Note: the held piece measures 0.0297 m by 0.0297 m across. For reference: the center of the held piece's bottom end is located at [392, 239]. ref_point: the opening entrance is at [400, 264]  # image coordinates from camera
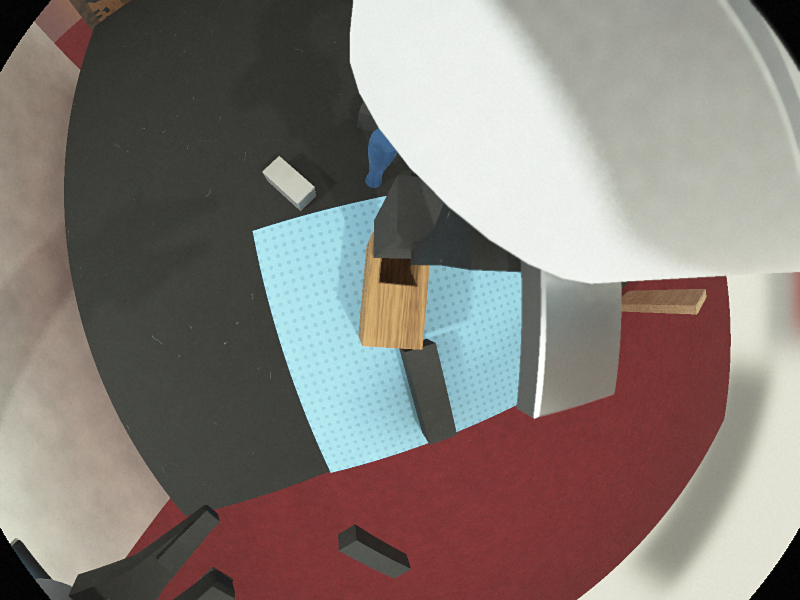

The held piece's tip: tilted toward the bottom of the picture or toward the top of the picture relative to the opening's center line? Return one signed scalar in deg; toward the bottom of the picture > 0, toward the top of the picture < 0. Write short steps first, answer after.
Tip at [392, 239]
50 mm back along its center line: [406, 228]
If it were straight, that would be at [406, 223]
The difference has a component of 5.3 px toward the bottom of the picture
At about 1.56 px/mm, that's 5.3 / 1.56 = 3.4 mm
Its back end leans asin(3.4 / 50) = 4° that way, so its tip points toward the top of the picture
=> -4
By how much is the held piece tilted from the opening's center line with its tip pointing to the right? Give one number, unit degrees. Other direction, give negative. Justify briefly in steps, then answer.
Tip at [392, 239]
50 mm back along its center line: [406, 228]
If it were straight, that would be at [406, 223]
The difference has a component of 0.3 px to the left
At about 1.59 px/mm, that's 0.3 / 1.59 = 0.2 mm
Its back end leans asin(0.2 / 50) = 0° that way
=> 0
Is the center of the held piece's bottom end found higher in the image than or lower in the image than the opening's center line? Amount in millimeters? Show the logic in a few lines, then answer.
Tip at [392, 239], opening at [400, 264]
Gap along the axis ≈ 1.2 mm
Pushed straight in, it lands at [392, 239]
Its miss has a component of 24.7 px toward the top of the picture
Scale that way ≈ 1.25 px/mm
Offset = 24.7 / 1.25 = 19.8 mm
=> 19.8 mm higher
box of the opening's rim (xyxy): [379, 243, 420, 285]
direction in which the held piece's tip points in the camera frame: [-0.19, -0.07, 0.98]
